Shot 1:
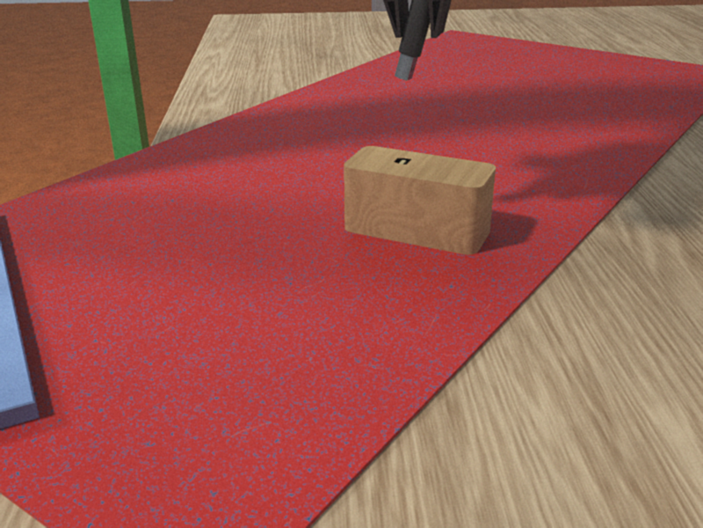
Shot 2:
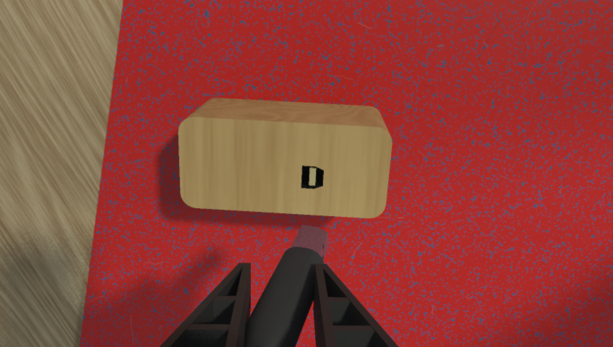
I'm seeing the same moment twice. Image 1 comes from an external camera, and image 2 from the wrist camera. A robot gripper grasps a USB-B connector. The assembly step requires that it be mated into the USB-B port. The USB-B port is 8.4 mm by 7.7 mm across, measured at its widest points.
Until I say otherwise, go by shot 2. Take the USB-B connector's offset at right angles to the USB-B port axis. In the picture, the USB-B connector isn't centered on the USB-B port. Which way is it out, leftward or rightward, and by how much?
Rightward, 2.2 mm
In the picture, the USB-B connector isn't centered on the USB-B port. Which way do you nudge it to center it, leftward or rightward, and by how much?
Leftward, 2.2 mm
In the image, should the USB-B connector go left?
Yes
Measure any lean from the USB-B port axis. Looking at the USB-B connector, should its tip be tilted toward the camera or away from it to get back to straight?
away
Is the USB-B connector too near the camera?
No
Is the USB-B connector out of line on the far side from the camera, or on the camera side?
On the far side from the camera, 3.0 mm.
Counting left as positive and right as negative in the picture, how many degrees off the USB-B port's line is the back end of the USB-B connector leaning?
12°
